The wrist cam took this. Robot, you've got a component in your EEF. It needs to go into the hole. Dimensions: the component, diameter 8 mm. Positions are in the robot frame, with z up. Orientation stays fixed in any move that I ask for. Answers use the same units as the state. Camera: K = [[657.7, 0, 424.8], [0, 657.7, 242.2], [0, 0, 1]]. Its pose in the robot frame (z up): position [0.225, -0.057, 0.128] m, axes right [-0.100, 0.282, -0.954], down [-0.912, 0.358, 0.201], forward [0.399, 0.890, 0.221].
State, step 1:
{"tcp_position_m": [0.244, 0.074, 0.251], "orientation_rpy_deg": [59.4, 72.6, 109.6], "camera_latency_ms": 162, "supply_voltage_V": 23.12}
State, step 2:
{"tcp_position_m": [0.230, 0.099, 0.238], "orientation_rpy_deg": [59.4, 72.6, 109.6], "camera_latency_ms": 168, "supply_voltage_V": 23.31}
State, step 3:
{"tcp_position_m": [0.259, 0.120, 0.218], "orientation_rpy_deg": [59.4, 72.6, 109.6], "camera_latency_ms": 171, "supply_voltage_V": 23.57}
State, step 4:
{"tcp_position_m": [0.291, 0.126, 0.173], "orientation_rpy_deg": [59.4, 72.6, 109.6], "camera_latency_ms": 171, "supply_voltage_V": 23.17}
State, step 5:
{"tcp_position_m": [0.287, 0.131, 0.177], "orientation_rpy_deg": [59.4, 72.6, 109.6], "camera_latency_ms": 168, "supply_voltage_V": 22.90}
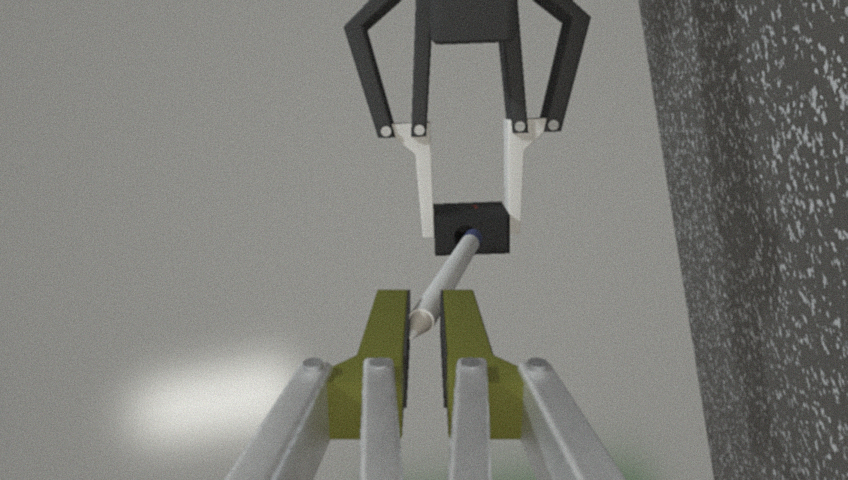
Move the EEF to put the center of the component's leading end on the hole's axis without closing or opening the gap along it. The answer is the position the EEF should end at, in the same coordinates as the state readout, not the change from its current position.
[0.286, 0.131, 0.181]
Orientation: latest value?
[59.4, 72.6, 109.6]
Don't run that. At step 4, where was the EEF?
[0.291, 0.126, 0.173]
